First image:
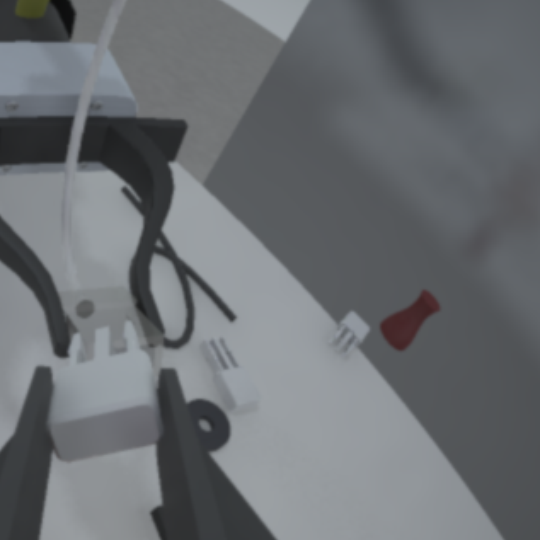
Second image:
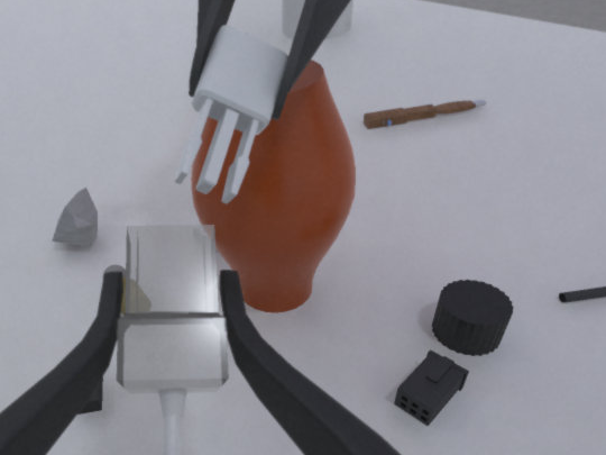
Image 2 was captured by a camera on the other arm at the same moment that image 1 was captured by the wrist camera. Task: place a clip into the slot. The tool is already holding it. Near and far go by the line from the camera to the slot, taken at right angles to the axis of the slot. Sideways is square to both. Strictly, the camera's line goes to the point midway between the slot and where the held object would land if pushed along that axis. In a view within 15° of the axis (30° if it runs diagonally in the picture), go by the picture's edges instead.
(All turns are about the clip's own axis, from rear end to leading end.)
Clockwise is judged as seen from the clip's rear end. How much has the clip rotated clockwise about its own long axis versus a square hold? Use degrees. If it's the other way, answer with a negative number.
-15.4
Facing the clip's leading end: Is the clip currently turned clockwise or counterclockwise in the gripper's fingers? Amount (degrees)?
15.4° clockwise
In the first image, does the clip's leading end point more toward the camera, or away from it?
Away
